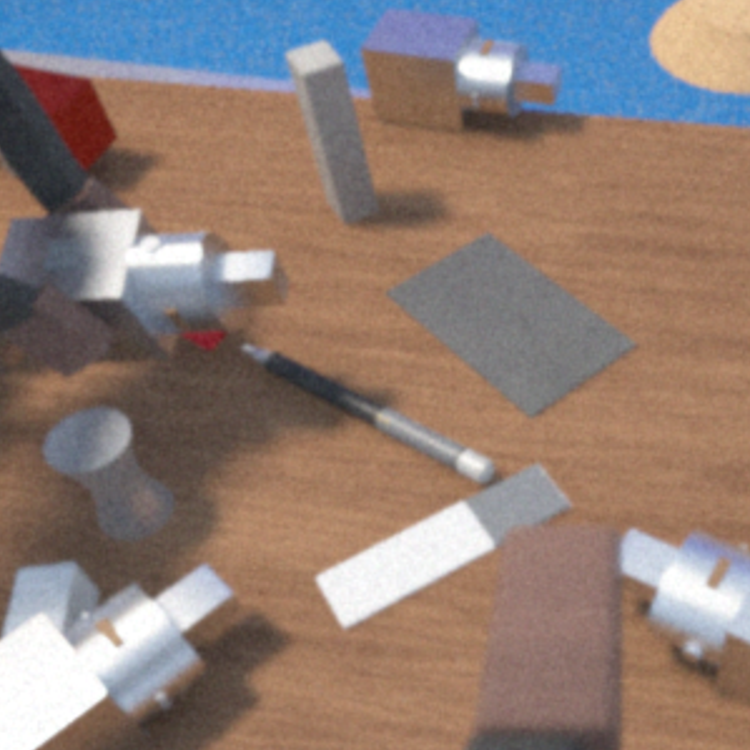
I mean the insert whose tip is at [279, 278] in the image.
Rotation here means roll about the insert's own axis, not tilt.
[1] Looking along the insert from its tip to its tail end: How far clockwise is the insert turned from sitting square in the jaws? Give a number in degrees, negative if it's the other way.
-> -10
